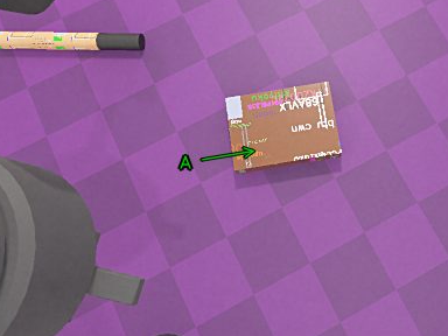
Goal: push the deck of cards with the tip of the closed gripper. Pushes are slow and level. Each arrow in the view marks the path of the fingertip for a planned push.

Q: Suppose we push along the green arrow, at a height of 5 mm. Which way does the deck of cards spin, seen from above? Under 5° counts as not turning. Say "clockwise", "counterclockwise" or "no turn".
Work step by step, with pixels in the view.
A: The push goes from (202, 159) to (253, 151).
In the view, it goes mostly right.
The center of mass is at (283, 127).
The push's line passes below the center of mass.
Pushing right, below the center of mass, turns it counterclockwise.
Answer: counterclockwise
